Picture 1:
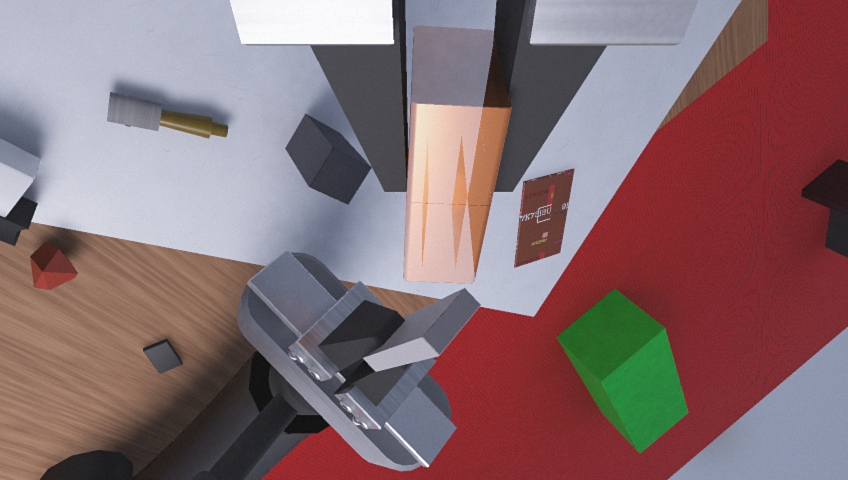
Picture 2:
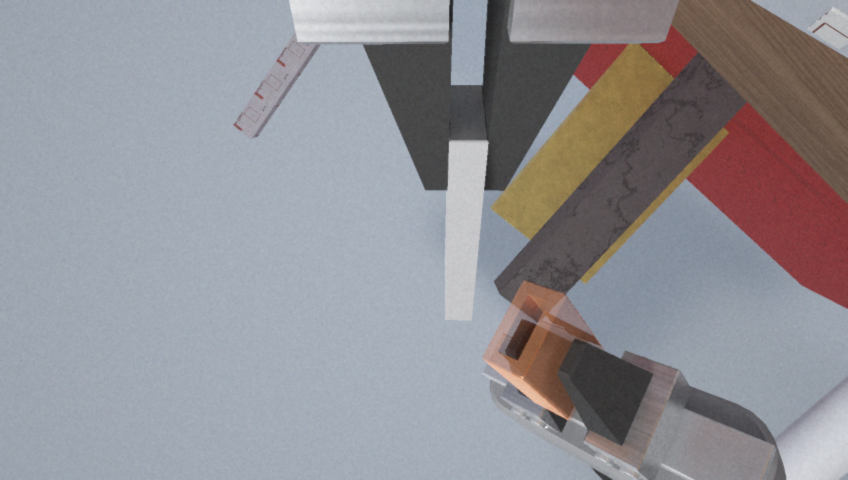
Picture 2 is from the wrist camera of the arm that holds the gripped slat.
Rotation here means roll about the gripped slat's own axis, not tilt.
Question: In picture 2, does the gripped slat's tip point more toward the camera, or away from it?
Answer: Away
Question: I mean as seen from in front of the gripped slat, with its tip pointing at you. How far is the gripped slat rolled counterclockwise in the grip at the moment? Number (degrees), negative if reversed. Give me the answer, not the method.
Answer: 0
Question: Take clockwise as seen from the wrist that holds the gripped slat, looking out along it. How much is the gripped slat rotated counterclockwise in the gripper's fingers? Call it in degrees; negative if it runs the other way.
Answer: 0
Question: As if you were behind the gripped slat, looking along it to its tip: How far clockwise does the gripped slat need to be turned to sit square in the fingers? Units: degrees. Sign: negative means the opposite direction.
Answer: 0
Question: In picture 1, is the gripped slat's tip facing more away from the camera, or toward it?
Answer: Toward
